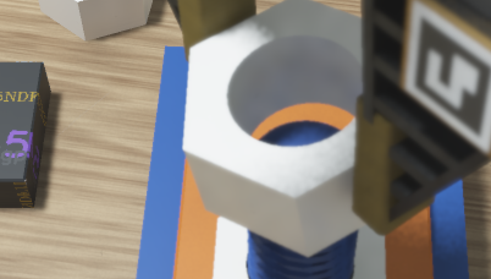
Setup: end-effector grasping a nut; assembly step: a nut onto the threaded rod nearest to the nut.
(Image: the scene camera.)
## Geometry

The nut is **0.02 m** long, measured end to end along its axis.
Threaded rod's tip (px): [307, 166]
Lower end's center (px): [307, 155]
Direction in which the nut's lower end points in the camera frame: [0.13, 0.54, 0.83]
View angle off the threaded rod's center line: 34.1°
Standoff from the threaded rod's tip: 0.0037 m
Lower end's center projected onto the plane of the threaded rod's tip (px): [307, 166]
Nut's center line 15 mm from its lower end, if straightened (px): [311, 107]
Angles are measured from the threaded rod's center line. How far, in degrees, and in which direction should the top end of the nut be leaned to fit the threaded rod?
8.4° to the right
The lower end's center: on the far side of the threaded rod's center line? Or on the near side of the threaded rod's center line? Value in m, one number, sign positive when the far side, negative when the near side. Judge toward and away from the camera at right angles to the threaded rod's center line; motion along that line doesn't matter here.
0.0000
